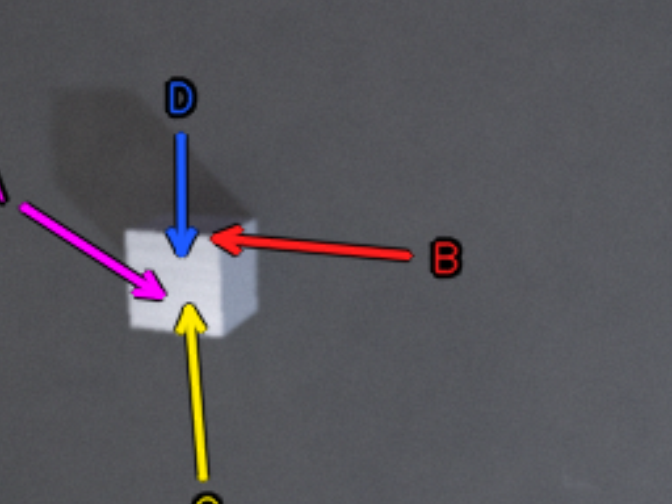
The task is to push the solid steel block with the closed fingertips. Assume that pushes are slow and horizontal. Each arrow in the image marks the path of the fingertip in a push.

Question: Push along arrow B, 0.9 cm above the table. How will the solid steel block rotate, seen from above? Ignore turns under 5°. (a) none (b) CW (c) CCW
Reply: c
